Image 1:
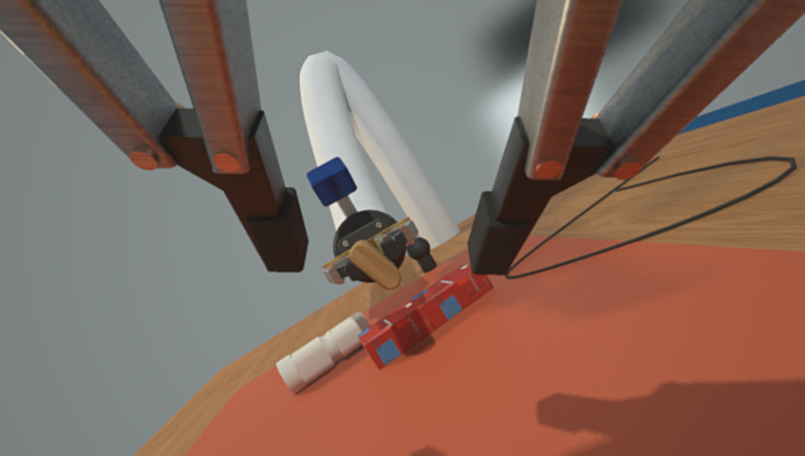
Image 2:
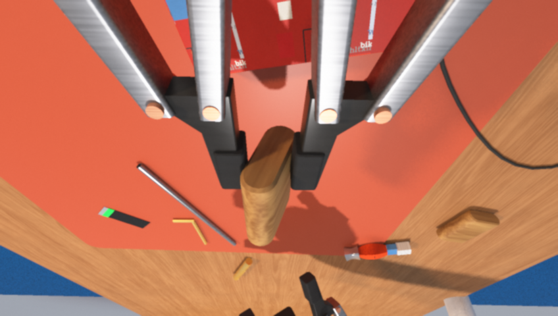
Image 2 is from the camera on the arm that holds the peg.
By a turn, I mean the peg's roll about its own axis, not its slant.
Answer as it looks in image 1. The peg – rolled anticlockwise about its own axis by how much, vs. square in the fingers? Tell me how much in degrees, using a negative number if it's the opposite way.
20.7
